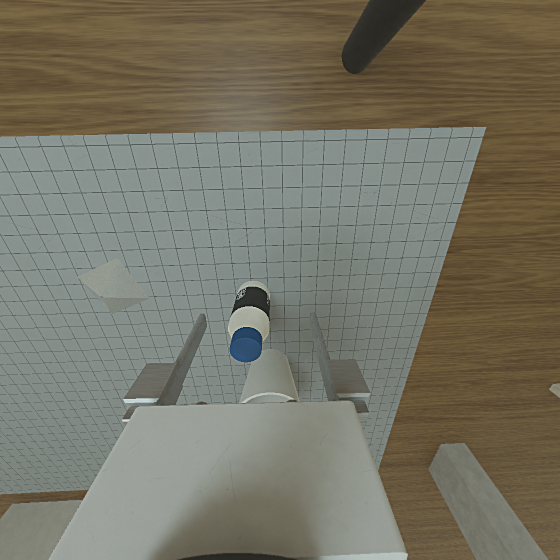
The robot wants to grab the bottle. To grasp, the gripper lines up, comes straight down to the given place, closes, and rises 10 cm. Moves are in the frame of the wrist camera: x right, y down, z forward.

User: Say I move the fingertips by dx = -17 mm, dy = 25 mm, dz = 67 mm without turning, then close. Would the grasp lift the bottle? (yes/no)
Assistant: yes

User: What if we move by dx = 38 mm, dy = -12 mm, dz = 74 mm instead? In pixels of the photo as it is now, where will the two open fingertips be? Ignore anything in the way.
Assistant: [268, 294] and [336, 294]

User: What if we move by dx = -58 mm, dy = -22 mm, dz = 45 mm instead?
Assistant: [158, 285] and [238, 284]

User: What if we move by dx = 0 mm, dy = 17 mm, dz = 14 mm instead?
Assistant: [212, 339] and [306, 337]

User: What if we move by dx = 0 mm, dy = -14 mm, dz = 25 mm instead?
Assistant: [217, 296] and [305, 296]
